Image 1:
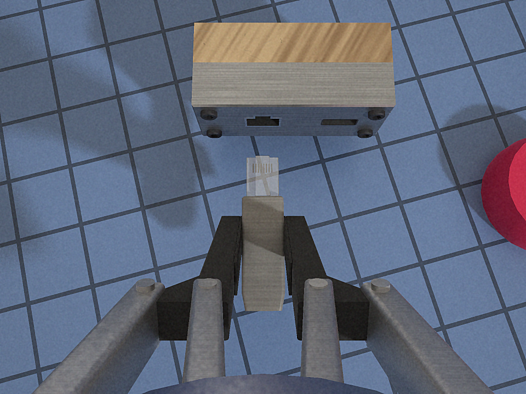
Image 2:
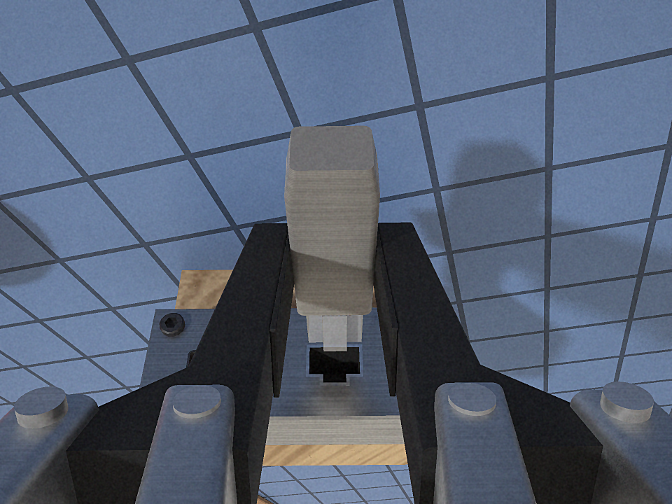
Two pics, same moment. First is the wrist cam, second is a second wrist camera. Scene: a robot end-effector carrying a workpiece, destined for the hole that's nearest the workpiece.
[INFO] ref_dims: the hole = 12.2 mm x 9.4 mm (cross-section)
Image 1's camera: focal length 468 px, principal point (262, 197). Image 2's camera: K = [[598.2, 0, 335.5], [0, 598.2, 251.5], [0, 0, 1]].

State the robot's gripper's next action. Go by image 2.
It's lined up and straight, so guide it straight in.
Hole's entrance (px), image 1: (262, 122)
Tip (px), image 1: (262, 159)
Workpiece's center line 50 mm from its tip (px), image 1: (263, 297)
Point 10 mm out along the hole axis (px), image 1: (262, 147)
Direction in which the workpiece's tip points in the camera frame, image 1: [-0.01, -0.98, 0.22]
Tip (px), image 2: (334, 329)
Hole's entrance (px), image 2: (334, 360)
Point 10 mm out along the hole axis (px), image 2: (334, 340)
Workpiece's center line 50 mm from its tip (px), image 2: (331, 168)
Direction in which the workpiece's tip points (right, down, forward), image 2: [0.01, 0.61, 0.80]
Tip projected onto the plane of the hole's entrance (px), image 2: (335, 360)
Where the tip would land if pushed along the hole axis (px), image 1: (262, 122)
